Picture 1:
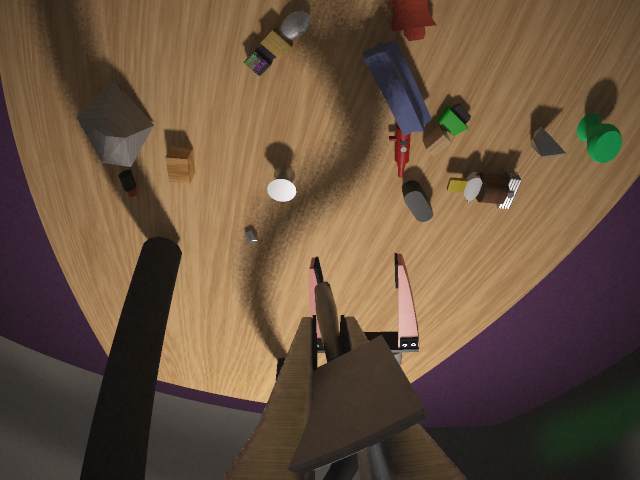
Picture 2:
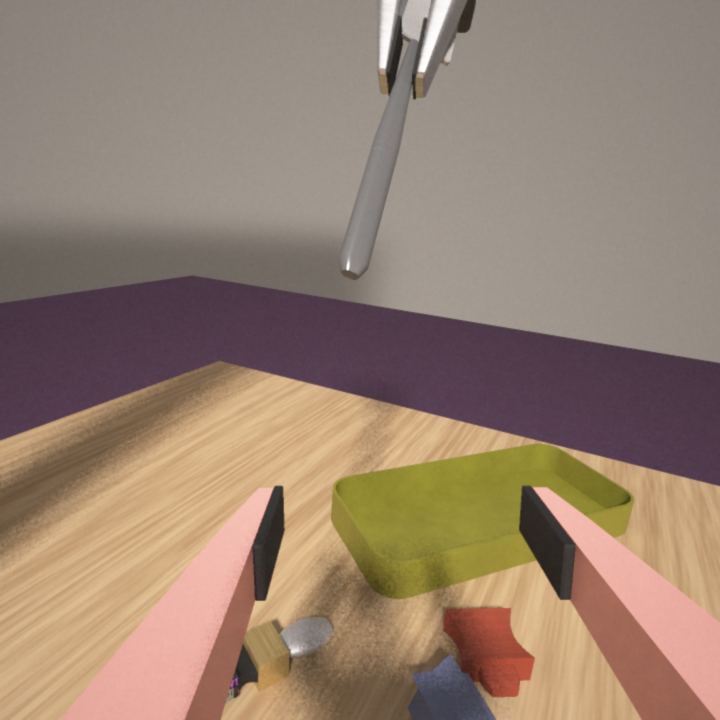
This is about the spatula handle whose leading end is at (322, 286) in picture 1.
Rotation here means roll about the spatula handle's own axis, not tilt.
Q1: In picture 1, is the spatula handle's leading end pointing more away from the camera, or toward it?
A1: away

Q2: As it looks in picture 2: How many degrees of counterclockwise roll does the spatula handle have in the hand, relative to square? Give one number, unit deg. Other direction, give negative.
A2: -29

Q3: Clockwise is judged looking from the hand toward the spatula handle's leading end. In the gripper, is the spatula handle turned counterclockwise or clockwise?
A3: counterclockwise

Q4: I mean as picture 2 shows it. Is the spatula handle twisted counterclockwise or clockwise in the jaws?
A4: clockwise
